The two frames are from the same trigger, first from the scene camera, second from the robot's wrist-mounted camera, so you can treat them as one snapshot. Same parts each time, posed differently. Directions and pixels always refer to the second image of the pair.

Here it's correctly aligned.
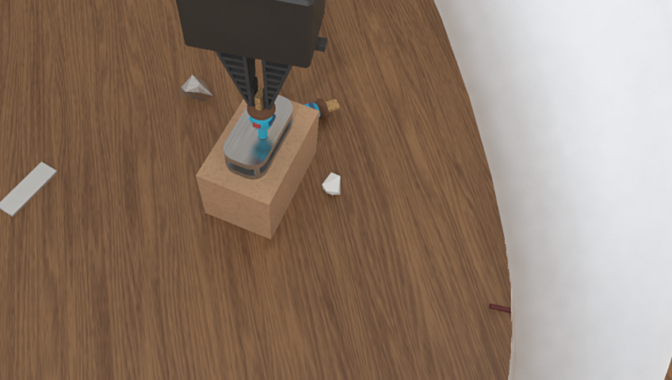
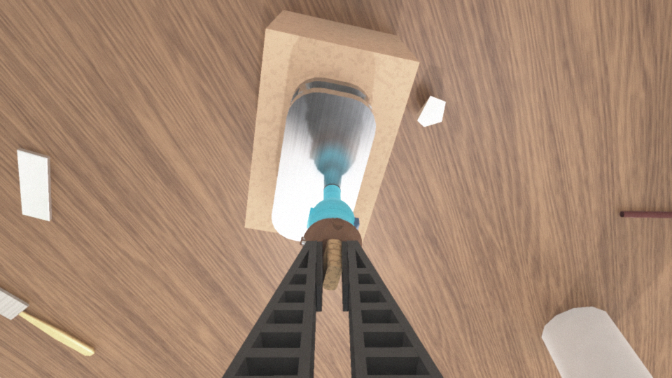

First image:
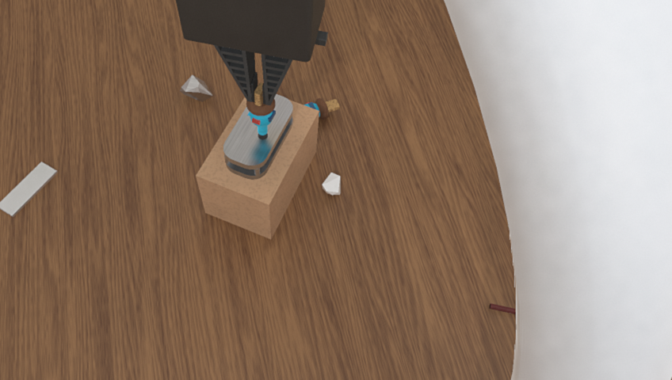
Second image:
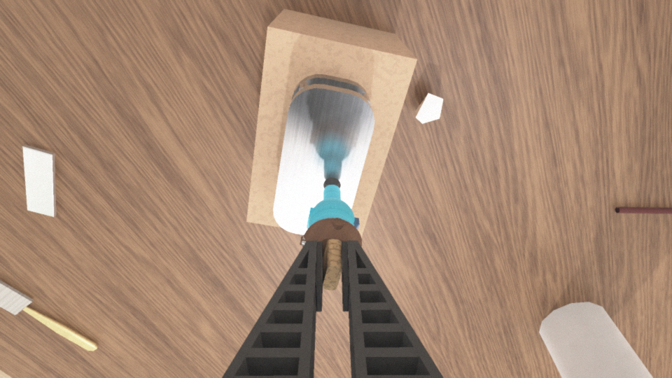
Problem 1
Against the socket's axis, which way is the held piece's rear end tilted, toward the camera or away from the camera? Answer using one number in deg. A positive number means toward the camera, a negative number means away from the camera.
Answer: 0.0
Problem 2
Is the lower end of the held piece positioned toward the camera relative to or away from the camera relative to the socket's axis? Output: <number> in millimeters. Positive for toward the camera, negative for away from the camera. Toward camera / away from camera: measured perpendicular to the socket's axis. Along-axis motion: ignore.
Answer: 0.0
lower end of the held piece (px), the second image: (332, 191)
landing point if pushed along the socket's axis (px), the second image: (332, 185)
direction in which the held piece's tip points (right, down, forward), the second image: [0.00, -0.53, 0.85]
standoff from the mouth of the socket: 6.1 mm

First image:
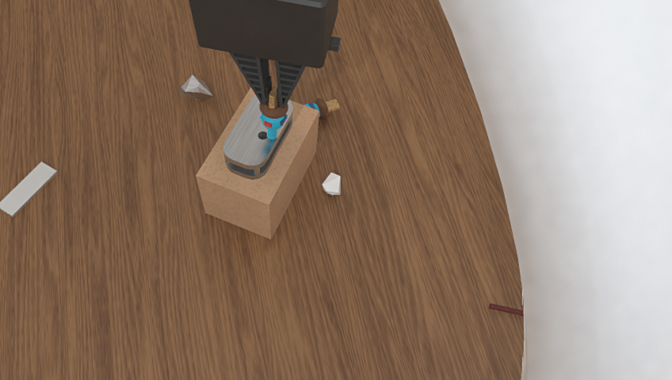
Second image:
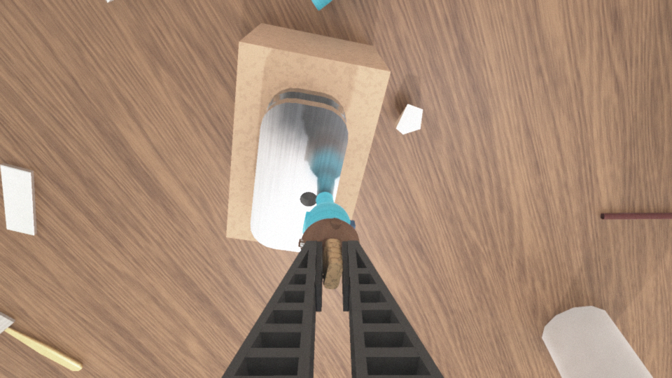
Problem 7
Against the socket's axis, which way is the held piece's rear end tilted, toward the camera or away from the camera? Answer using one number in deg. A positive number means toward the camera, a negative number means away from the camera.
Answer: 3.7
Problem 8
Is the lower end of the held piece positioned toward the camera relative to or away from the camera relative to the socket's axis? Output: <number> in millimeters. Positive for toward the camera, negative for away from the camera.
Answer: 1.0
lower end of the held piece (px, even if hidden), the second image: (324, 199)
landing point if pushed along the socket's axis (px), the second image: (324, 197)
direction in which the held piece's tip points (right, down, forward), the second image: [-0.07, -0.45, 0.89]
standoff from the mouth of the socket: 1.2 mm

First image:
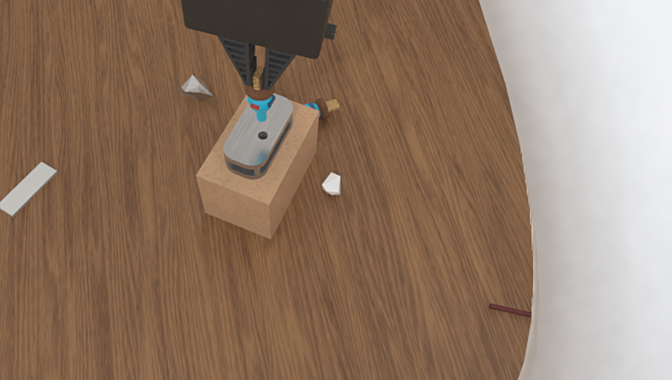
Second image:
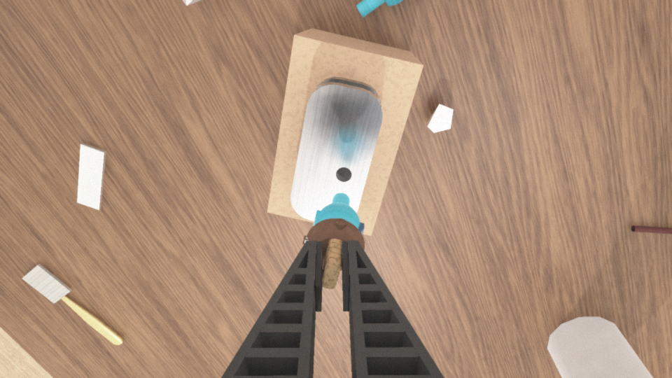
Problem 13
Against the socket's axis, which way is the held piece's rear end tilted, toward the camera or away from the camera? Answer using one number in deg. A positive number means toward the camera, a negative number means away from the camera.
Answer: 0.0
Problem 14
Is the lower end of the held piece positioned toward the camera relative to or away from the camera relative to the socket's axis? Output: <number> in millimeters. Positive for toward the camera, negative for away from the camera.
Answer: -1.5
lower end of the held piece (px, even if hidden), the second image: (341, 200)
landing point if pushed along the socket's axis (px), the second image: (344, 177)
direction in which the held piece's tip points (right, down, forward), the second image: [0.08, -0.44, 0.90]
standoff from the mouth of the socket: 27.5 mm

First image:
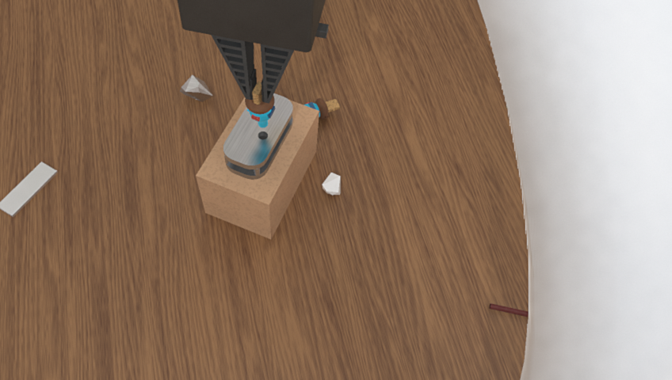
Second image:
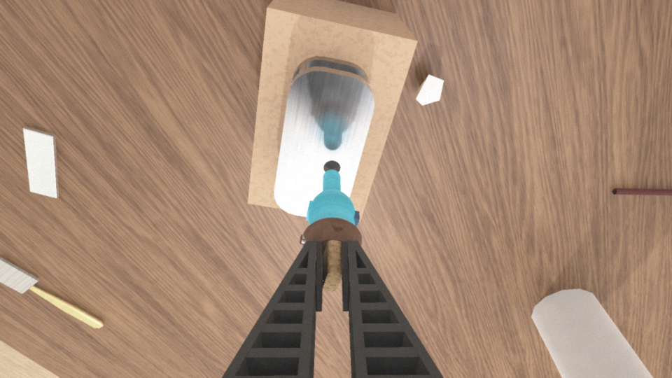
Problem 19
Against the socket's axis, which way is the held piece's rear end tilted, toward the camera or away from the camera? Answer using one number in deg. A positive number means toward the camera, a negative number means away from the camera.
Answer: -8.1
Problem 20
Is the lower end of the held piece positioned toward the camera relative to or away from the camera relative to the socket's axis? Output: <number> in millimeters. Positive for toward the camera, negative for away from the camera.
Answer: 3.2
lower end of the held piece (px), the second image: (331, 176)
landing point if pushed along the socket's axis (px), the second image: (331, 162)
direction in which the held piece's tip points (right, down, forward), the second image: [-0.01, -0.68, 0.73]
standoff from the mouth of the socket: 13.0 mm
